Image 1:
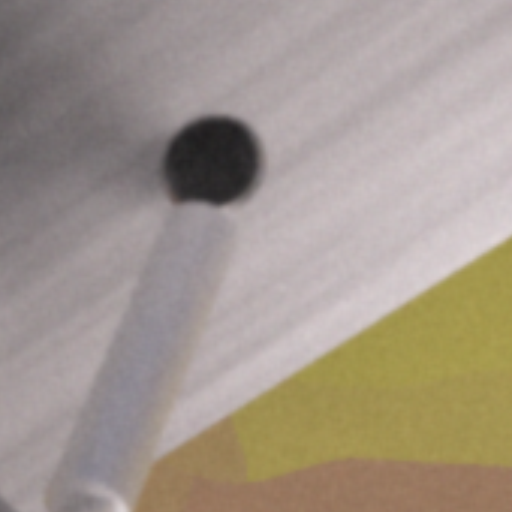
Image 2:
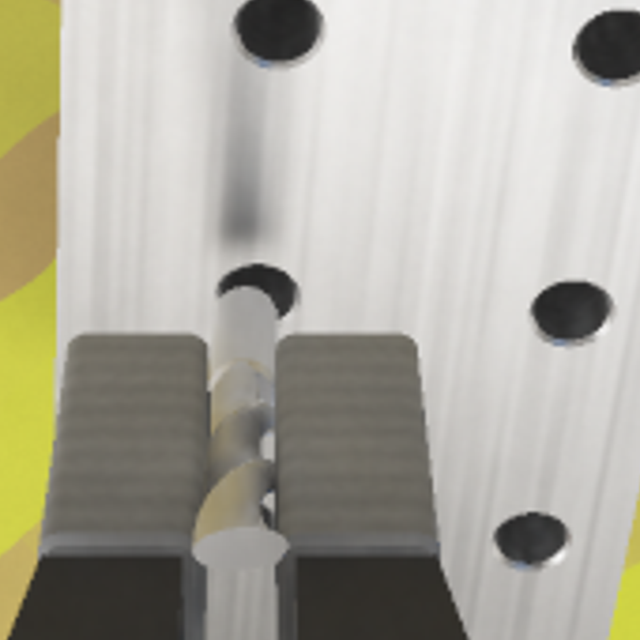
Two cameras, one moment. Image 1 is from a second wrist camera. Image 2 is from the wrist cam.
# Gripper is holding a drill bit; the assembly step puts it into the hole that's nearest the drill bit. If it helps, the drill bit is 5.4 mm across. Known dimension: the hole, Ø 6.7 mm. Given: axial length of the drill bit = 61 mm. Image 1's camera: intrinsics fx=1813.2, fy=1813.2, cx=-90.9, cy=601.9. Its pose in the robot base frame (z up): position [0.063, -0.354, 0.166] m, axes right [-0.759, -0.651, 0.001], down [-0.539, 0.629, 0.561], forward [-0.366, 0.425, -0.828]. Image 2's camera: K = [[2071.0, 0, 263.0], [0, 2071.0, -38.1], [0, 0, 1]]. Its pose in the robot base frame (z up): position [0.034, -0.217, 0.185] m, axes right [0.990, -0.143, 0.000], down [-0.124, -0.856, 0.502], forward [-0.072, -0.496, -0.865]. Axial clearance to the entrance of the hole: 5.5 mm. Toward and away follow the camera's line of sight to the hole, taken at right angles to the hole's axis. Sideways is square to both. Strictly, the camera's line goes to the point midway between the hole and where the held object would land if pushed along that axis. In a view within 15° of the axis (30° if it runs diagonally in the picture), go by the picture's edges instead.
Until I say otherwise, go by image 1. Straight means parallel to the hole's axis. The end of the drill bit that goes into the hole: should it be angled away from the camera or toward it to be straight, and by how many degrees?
Away from the camera, 8.7°
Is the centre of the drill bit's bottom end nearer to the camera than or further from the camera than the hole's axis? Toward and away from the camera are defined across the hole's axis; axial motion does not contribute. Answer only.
further
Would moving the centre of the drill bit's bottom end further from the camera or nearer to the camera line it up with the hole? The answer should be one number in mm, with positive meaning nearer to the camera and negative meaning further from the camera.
2
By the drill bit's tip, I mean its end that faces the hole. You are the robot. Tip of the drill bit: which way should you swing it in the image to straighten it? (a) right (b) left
b
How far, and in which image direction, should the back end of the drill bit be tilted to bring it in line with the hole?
26.5° to the right
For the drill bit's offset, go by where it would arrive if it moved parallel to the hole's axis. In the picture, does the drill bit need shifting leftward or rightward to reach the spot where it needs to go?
It needs shifting rightward.
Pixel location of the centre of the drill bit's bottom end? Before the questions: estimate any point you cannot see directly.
(202, 229)
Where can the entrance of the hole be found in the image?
(212, 166)
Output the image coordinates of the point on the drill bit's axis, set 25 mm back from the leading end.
(95, 486)
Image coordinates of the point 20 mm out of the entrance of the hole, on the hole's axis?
(257, 284)
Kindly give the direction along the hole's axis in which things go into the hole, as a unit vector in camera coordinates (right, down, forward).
[0.00, -0.56, 0.83]
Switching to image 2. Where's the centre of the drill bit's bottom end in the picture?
(245, 316)
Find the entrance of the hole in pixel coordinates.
(257, 298)
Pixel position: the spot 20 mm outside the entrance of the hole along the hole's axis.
(256, 460)
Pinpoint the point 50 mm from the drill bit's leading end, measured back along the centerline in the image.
(241, 490)
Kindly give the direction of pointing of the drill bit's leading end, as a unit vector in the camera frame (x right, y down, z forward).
[0.00, -0.04, 1.00]
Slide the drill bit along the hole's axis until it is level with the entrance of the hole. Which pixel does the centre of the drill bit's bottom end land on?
(245, 275)
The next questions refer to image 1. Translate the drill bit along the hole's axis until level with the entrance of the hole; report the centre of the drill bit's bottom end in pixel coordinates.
(192, 199)
